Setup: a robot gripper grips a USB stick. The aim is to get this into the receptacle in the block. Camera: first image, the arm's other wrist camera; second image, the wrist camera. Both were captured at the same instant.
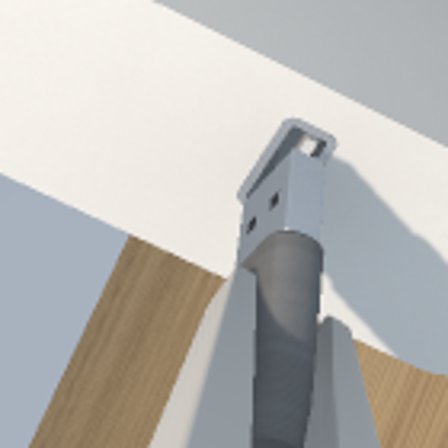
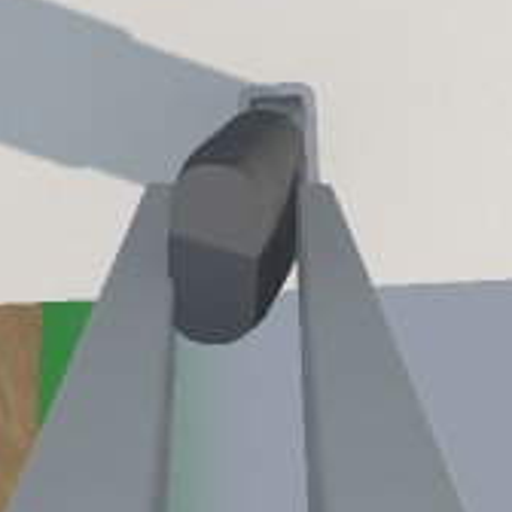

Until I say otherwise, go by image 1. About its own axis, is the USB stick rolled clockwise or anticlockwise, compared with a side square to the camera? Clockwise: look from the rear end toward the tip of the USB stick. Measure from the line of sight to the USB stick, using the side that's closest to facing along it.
clockwise

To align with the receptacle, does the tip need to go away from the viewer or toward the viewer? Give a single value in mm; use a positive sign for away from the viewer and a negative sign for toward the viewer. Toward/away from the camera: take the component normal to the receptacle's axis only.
0.1

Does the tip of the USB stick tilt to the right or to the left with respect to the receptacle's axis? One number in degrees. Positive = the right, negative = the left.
-4

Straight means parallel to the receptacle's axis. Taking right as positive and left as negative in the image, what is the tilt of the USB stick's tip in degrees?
-4°

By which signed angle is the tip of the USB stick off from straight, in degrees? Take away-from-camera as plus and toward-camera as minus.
-12°

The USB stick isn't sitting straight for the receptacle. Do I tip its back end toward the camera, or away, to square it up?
Toward

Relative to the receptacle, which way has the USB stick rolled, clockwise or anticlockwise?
clockwise

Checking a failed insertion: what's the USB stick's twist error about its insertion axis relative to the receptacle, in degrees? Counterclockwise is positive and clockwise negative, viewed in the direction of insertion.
-4°

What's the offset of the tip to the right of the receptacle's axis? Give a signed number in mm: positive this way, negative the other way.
0.0
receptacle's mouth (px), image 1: (286, 169)
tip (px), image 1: (284, 182)
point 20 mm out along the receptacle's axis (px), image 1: (264, 281)
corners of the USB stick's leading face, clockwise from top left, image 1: (293, 146), (327, 161), (275, 216), (242, 202)
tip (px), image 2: (280, 170)
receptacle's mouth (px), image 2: (279, 159)
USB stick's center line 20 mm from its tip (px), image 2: (248, 210)
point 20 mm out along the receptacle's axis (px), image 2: (282, 241)
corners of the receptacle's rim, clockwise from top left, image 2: (249, 97), (302, 94), (309, 221), (257, 224)
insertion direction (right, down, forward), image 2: [0.02, -0.22, 0.98]
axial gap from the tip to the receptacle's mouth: 2.5 mm
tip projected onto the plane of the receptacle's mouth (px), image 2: (279, 161)
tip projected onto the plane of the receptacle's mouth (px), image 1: (286, 169)
